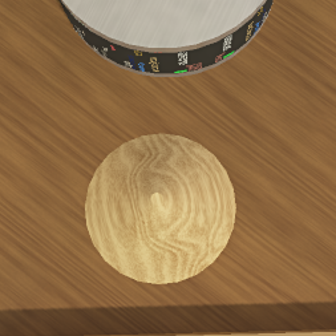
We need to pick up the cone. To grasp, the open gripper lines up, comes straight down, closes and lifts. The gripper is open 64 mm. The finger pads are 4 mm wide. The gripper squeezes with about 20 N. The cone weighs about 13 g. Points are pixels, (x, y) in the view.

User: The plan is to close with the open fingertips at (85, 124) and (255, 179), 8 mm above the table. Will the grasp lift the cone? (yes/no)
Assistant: no
